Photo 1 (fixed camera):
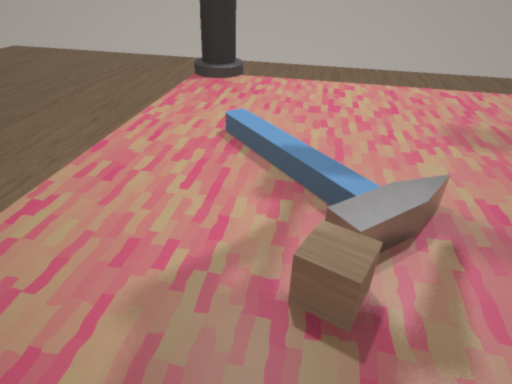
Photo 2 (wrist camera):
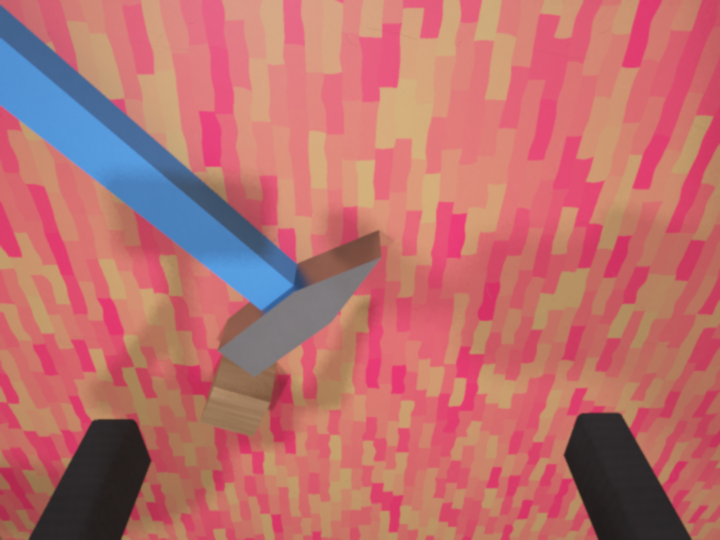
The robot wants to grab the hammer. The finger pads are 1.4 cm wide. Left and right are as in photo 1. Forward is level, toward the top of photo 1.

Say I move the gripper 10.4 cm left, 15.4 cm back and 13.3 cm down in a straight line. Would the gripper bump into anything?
No.
